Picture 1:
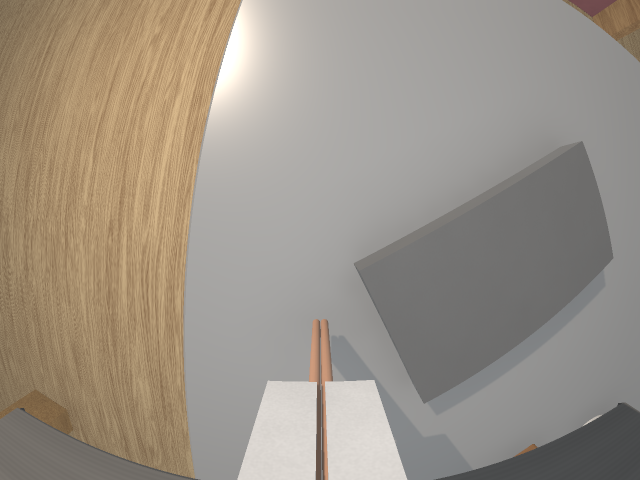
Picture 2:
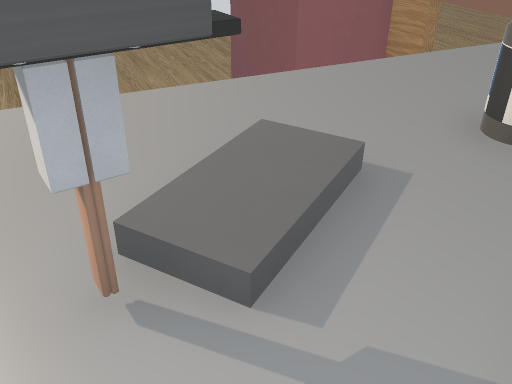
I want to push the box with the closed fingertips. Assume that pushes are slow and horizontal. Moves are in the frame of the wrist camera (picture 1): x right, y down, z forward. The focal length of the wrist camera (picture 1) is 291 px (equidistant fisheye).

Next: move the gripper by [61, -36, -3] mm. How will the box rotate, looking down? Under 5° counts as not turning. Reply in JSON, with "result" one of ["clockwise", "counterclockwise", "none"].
{"result": "clockwise"}
